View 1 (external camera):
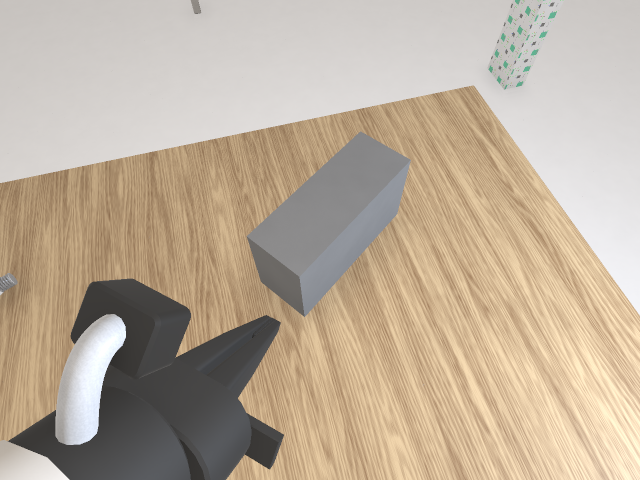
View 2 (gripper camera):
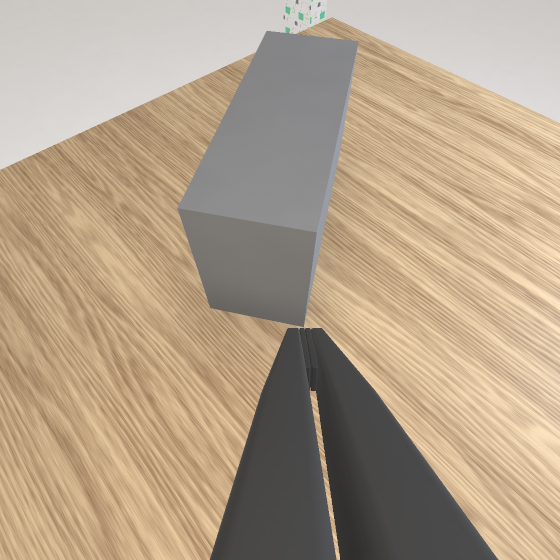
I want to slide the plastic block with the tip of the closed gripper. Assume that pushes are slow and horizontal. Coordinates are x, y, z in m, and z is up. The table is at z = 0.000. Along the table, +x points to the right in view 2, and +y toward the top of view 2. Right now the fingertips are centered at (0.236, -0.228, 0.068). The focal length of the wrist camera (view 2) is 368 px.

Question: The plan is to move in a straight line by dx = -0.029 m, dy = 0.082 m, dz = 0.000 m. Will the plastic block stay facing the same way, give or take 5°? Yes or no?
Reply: No

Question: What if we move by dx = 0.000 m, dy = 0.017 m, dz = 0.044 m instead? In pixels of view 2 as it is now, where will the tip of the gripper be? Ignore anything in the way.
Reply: (311, 229)

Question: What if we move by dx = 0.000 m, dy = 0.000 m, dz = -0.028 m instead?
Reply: (300, 362)

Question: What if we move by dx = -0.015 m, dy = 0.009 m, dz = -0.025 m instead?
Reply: (267, 341)

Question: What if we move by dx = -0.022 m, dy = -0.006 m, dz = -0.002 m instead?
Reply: (245, 354)
